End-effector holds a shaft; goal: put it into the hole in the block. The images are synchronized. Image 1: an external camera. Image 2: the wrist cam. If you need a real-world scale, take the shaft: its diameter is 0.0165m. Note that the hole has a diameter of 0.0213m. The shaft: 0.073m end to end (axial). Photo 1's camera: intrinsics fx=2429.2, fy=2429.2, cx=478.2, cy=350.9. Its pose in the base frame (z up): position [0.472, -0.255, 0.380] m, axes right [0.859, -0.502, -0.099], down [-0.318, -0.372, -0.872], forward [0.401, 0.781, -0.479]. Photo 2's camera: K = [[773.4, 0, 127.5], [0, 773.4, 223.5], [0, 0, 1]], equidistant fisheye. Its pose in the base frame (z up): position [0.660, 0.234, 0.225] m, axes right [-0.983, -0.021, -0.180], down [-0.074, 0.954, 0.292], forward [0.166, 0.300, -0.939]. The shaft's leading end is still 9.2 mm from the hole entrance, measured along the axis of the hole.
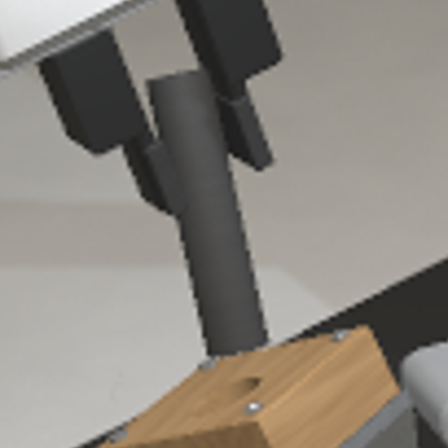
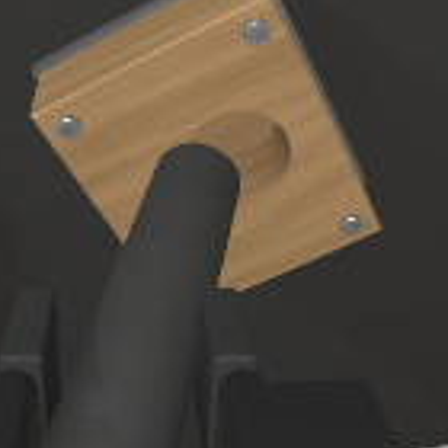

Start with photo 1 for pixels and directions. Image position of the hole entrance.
[223, 396]

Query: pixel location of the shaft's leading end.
[238, 349]

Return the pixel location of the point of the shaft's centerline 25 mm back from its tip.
[217, 256]

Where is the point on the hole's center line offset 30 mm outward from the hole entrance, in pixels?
[173, 295]

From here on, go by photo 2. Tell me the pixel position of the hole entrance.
[238, 157]

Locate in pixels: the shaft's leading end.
[197, 181]

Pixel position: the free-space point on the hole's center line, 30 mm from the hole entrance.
[259, 250]

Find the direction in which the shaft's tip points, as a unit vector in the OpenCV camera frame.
[0.24, -0.58, 0.78]

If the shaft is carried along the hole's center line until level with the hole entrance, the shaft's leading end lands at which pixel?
[193, 156]

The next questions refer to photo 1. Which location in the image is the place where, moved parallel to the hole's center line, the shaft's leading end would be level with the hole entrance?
[253, 380]

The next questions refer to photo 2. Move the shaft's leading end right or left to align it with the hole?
right

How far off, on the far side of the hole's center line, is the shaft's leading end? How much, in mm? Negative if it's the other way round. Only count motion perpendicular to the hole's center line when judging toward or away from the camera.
-2.3

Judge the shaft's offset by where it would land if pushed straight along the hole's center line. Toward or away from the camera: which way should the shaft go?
Away from the camera
